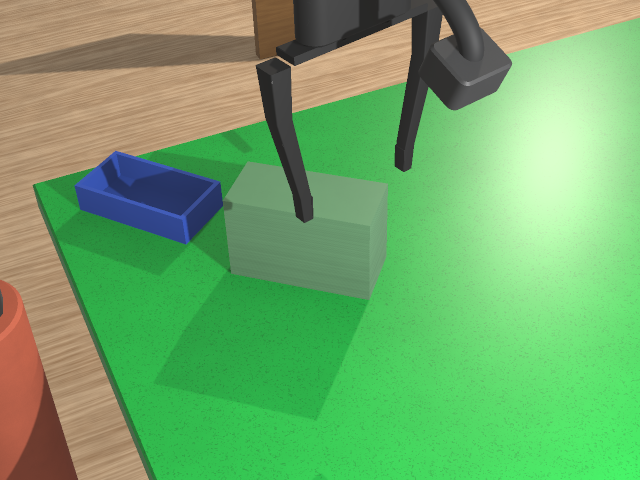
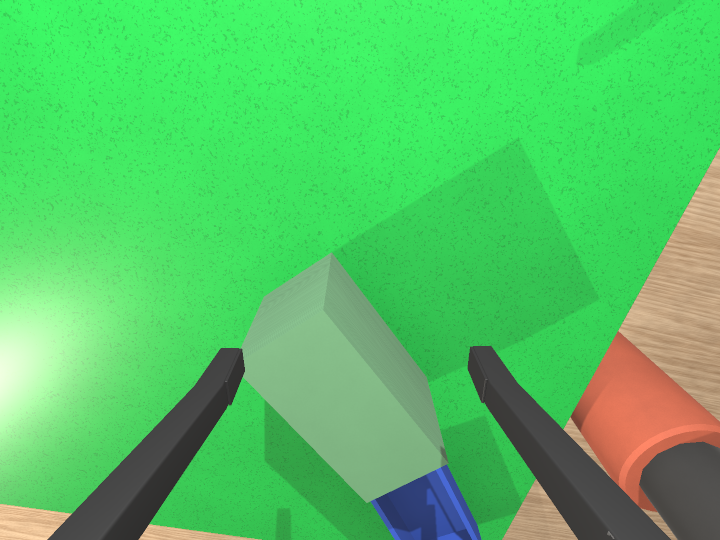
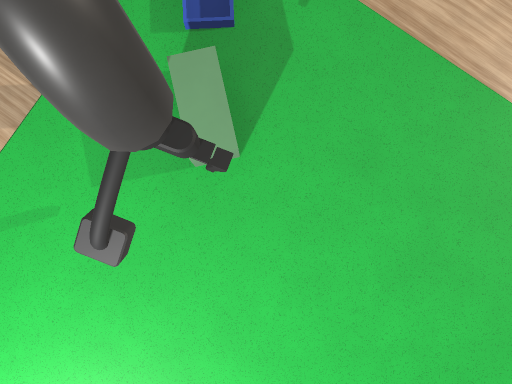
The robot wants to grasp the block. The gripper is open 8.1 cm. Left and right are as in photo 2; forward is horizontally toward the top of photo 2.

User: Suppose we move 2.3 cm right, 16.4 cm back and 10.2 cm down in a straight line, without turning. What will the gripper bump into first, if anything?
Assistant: The block
